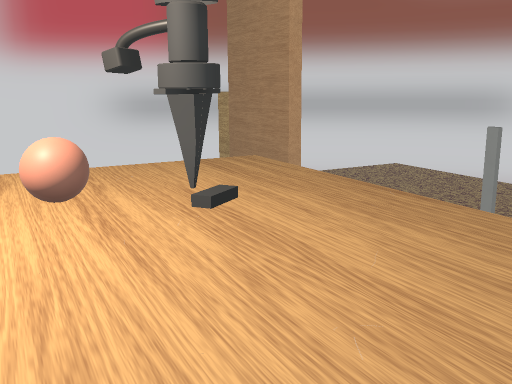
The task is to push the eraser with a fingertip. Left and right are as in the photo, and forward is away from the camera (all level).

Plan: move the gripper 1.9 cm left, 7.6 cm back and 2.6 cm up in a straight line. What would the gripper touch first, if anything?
Nothing
